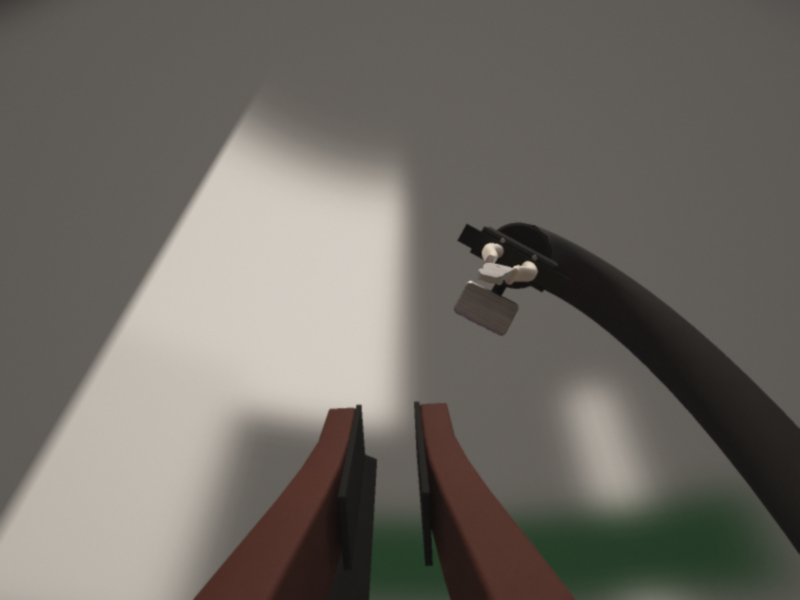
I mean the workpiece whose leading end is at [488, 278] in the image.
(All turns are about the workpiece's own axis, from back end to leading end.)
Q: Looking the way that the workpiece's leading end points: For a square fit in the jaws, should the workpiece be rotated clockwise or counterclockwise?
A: Counterclockwise
